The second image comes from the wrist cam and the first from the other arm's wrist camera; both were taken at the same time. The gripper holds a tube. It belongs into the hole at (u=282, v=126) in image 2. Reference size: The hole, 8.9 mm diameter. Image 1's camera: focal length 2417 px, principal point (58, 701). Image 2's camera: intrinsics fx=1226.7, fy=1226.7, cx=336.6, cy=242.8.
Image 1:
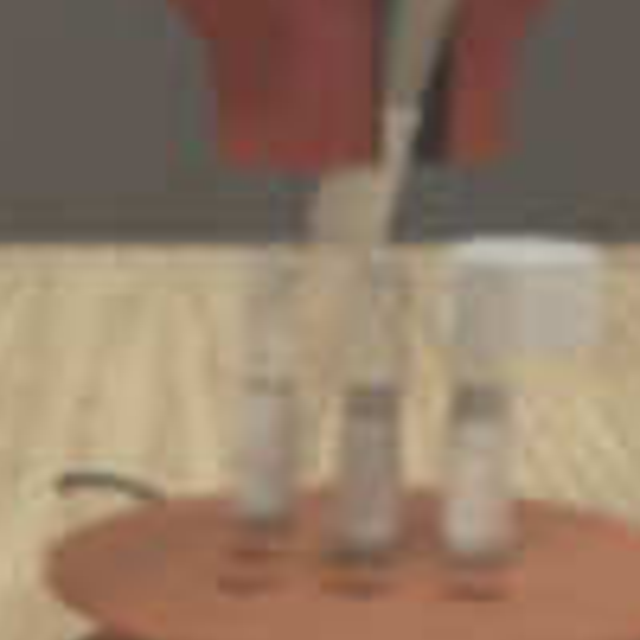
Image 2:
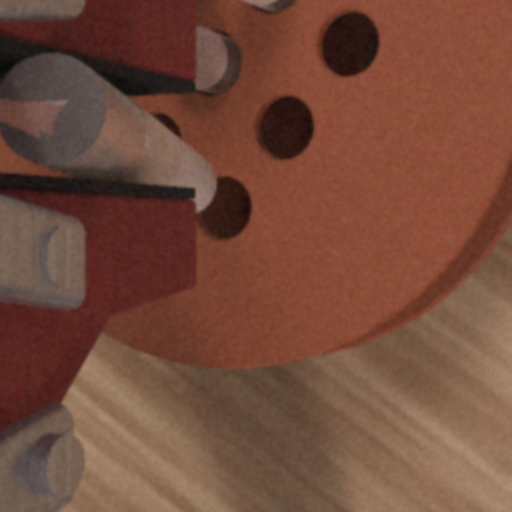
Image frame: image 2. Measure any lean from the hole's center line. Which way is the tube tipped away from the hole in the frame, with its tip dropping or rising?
dropping

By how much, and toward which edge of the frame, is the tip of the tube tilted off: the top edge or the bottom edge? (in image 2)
5° toward the bottom edge

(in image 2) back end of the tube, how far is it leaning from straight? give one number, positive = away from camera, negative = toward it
-19°

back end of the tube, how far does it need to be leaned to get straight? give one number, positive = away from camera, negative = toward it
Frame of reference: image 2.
+19°

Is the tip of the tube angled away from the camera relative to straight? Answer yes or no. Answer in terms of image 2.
yes

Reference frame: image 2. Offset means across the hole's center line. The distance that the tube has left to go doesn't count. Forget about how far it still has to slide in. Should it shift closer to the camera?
Yes

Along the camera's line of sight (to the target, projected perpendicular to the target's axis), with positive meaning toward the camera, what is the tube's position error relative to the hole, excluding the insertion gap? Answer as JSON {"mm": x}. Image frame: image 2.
{"mm": -5.4}

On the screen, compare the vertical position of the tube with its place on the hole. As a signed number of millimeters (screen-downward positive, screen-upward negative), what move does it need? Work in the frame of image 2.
-9.3 mm
